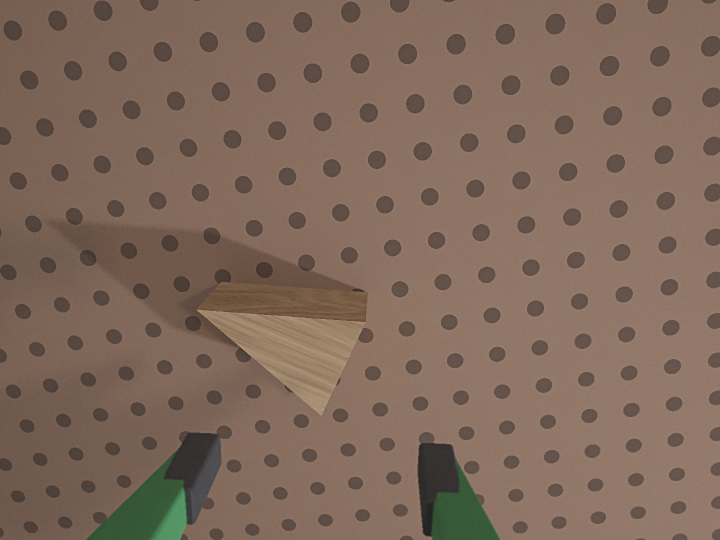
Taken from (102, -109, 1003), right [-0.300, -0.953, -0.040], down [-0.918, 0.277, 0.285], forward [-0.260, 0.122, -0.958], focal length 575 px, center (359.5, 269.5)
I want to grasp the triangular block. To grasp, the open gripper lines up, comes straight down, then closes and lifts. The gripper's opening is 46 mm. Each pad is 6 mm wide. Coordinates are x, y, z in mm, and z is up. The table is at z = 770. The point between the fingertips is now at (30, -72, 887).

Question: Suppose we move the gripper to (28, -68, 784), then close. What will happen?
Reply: A finger hits the triangular block on the way in.

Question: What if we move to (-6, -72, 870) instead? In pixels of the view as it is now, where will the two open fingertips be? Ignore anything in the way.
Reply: (284, 524) and (450, 532)

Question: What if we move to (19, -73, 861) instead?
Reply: (264, 427) and (428, 434)

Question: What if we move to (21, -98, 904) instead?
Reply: (333, 506) and (559, 517)

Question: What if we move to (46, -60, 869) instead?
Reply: (175, 368) and (353, 376)
